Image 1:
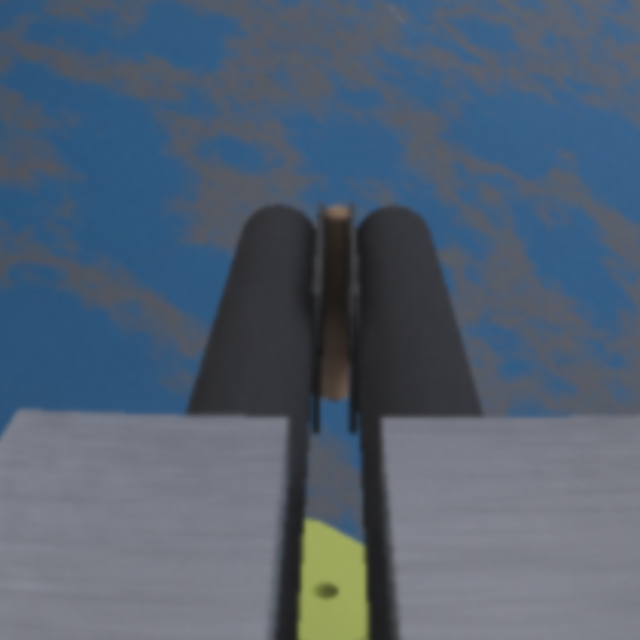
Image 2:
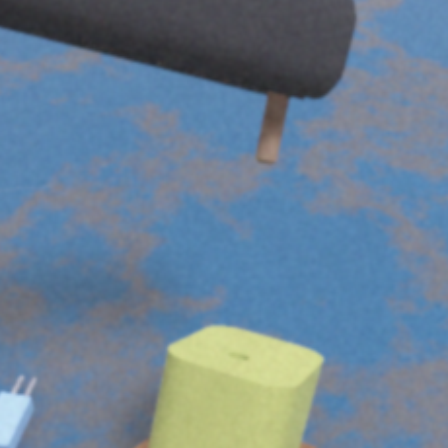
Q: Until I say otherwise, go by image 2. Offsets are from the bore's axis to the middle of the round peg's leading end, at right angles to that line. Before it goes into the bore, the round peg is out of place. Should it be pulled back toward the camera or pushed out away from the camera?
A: Pushed out

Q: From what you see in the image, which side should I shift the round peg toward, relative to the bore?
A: The right
